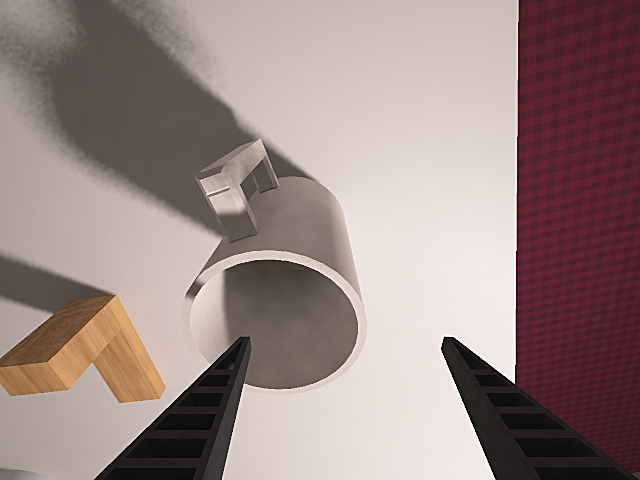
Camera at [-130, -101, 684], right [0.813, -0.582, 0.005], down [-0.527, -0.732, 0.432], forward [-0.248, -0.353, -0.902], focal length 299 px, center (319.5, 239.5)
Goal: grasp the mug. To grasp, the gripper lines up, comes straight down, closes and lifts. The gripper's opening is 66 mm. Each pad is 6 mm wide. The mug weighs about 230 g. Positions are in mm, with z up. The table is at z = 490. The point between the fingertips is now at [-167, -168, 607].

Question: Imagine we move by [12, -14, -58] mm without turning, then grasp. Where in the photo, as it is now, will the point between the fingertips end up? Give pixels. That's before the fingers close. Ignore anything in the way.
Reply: [371, 267]

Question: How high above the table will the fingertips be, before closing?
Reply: 59 mm

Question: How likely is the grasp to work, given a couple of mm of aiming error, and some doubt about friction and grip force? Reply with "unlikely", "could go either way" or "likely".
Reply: likely
